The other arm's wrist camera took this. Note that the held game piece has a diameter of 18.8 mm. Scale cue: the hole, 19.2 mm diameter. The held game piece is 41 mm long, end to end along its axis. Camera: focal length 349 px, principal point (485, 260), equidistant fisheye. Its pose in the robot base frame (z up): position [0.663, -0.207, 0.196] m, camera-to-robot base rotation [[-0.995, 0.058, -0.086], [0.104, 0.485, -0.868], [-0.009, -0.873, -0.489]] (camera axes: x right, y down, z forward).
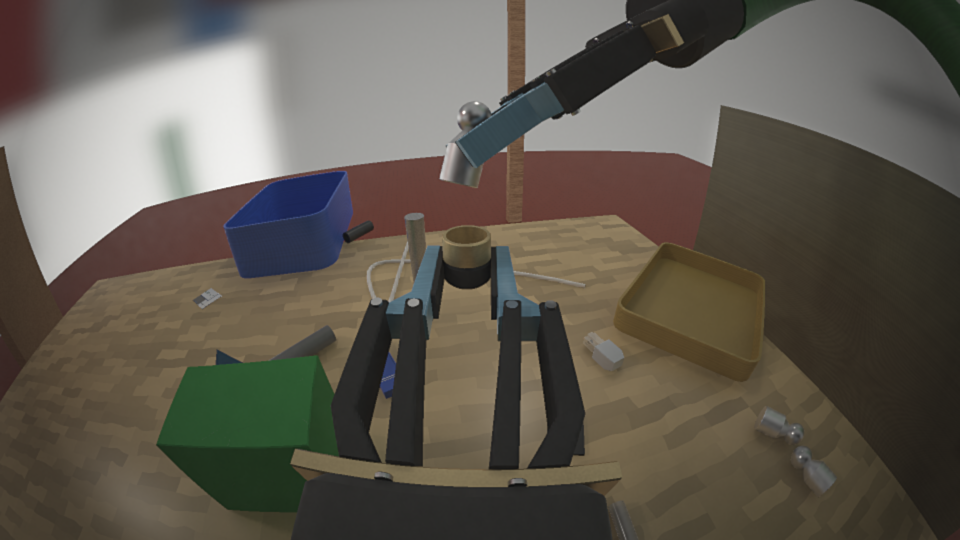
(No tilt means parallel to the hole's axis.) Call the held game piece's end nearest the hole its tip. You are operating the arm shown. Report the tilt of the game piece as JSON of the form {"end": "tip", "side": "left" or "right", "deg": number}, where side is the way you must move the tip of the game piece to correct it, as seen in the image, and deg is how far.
{"end": "tip", "side": "right", "deg": 14}
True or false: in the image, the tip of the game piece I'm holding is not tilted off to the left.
False
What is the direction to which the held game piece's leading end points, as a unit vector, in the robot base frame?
[0.27, 0.27, -0.93]
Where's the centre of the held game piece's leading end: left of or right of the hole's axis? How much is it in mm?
3.2 mm left
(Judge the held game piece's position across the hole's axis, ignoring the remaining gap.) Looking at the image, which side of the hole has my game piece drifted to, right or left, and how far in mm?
Left, 3.2 mm
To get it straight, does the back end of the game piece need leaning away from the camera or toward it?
Toward the camera
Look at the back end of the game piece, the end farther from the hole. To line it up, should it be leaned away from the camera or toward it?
Toward it
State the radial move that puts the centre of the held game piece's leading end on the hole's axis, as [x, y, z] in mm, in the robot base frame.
[-2.6, 14.6, 0.0]
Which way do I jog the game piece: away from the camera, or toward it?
toward
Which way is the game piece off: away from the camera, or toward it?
away
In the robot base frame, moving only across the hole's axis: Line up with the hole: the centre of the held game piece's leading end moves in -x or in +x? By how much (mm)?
2.6 mm -x
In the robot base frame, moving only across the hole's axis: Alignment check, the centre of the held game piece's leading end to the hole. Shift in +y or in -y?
+y
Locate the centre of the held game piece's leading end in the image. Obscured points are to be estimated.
(458, 184)
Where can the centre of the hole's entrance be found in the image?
(466, 234)
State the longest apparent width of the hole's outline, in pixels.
41
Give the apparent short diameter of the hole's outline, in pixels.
17
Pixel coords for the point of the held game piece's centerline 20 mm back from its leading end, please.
(468, 143)
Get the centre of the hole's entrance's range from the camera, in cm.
16.1 cm
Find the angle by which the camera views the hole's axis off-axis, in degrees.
65
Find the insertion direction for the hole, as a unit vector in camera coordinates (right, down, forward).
[0.00, 0.87, 0.49]
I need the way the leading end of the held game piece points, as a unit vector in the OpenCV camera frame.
[-0.23, 0.95, 0.20]
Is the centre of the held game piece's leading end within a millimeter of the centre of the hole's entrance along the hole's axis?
no
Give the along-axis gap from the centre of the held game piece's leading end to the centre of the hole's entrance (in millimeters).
20.1
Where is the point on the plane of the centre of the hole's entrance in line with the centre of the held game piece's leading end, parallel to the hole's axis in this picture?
(459, 222)
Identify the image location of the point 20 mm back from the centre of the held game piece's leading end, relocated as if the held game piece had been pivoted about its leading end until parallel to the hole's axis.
(457, 142)
